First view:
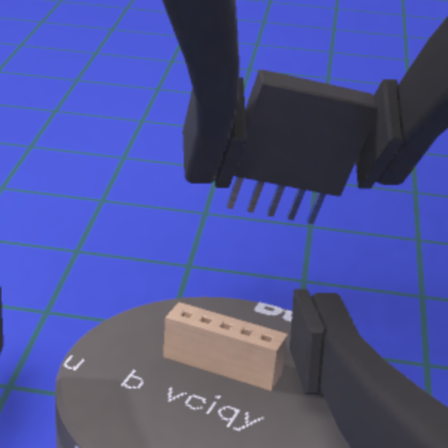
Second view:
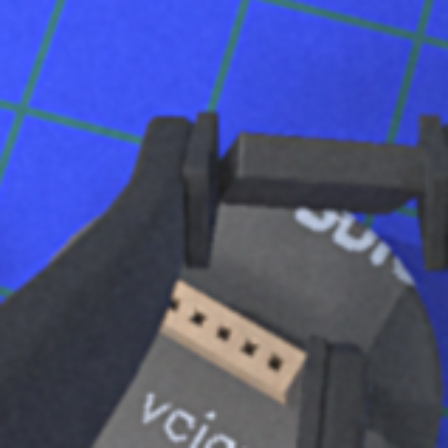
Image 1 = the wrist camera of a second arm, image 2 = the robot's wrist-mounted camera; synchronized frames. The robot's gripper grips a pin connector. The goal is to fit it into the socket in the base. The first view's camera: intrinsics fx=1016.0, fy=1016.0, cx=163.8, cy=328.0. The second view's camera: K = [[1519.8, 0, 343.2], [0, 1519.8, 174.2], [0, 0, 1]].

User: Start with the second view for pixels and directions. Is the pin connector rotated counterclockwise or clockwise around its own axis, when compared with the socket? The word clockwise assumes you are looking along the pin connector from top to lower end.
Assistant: Counterclockwise
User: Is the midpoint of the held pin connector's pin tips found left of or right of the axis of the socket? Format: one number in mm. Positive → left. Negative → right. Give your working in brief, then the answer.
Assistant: Lower end at (291, 200), socket at (224, 332)
Gap along the axis ≈ 13.7 mm
Pushed straight in, it lands at (292, 232)
Its miss has a component of 66.8 px right
Scale that way ≈ 8.47 px/mm
Offset = 66.8 / 8.47 = 7.9 mm
So: -7.9
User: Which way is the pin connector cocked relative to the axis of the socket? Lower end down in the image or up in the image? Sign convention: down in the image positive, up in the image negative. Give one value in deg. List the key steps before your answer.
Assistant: Lower end at (291, 200)
20 mm back along its center line: (327, 167)
If it were straight, that would be at (288, 142)
The difference has a component of 23.3 px down in the image
At about 9.68 px/mm, that's 23.3 / 9.68 = 2.4 mm
Its top leans asin(2.4 / 20) = 7° that way, so its lower end points up in the image
So: -7
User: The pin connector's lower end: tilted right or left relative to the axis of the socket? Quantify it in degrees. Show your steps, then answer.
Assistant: Lower end at (291, 200)
20 mm back along its center line: (327, 167)
If it were straight, that would be at (288, 142)
The difference has a component of 39.4 px right
At about 10.19 px/mm, that's 39.4 / 10.19 = 3.9 mm
Its top leans asin(3.9 / 20) = 11° that way, so its lower end points left
So: Left, 11°
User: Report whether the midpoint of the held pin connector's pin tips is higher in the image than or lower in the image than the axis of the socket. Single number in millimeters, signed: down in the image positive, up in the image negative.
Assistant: -12.1
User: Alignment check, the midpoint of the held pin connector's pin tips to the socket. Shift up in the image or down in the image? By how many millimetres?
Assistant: Down, 12.1 mm
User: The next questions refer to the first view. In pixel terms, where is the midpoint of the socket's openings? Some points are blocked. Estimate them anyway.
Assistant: (226, 325)
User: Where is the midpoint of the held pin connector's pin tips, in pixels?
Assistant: (270, 214)
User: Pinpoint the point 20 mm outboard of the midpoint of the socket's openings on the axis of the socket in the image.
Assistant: (237, 215)
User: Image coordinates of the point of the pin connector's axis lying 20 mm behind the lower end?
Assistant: (311, 108)
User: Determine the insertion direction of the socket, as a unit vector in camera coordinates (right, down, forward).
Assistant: [-0.05, 0.82, 0.56]
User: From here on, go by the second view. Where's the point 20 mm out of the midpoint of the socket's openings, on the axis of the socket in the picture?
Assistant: (213, 294)
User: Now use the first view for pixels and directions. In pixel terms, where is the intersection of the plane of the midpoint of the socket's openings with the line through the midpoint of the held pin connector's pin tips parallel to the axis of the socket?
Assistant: (261, 285)
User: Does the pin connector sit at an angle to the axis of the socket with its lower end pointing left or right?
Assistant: Left
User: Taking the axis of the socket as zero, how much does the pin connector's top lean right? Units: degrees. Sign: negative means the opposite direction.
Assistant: +12
